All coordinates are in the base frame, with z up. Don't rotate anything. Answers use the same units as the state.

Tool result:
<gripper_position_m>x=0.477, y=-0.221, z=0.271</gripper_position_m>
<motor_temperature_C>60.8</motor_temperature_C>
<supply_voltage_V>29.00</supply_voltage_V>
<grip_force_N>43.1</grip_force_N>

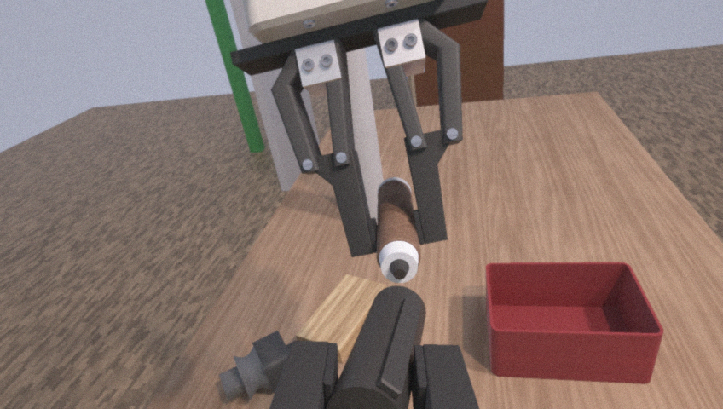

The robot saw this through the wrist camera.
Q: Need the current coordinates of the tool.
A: x=0.477, y=-0.221, z=0.271
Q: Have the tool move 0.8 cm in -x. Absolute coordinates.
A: x=0.469, y=-0.221, z=0.271
